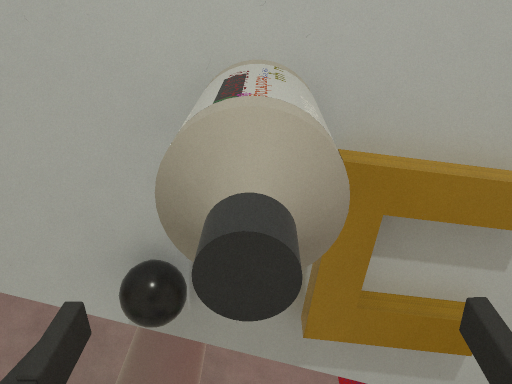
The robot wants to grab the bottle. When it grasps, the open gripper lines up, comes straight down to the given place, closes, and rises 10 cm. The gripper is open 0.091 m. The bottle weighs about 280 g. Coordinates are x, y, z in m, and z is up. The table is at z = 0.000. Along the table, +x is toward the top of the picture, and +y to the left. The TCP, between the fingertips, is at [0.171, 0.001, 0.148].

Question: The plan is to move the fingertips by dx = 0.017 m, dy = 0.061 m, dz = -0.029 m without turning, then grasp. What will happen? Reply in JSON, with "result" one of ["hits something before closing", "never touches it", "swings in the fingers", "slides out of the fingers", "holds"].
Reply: {"result": "hits something before closing"}

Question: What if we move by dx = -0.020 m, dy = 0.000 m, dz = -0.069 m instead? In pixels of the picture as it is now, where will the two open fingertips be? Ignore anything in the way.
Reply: [160, 238] and [380, 234]

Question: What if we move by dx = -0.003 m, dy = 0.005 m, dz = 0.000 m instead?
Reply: [71, 327] and [438, 324]

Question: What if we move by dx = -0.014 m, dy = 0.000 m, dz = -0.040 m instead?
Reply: [138, 267] and [404, 263]
